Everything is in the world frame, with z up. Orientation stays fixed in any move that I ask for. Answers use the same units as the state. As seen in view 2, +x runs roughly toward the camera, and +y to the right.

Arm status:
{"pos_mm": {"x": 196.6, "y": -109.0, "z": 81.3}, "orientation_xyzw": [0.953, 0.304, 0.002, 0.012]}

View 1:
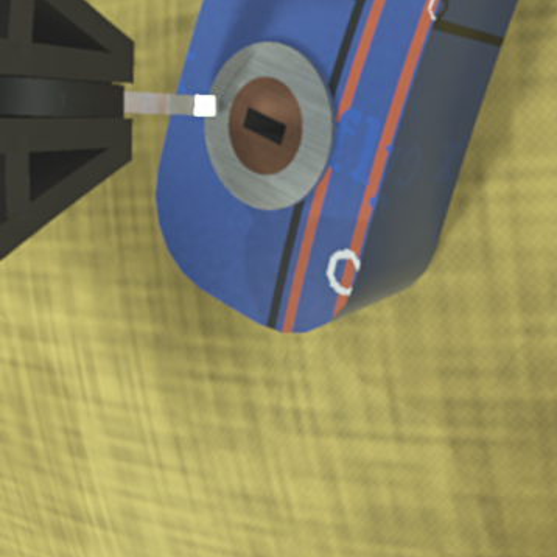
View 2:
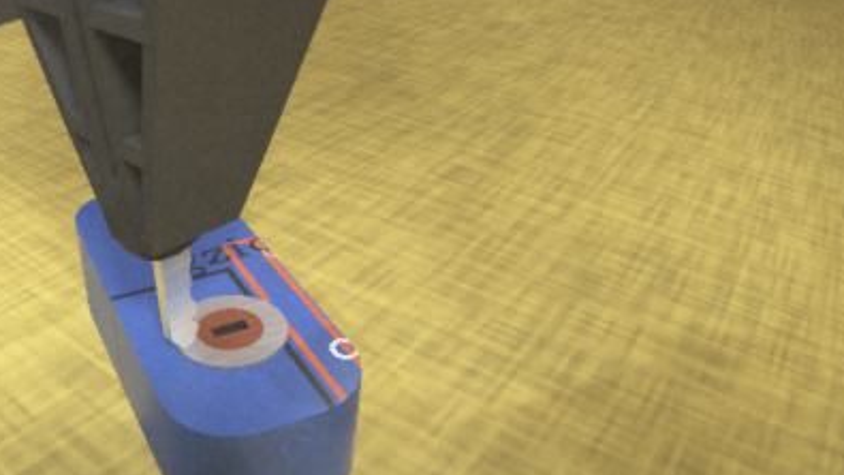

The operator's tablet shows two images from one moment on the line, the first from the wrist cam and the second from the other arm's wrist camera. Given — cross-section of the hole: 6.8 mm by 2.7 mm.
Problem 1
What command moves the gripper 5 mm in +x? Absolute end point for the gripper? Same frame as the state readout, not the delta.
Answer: {"x": 201.6, "y": -109.0, "z": 81.3}
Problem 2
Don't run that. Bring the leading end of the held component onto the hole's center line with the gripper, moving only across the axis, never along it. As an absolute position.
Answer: {"x": 193.3, "y": -100.5, "z": 81.3}
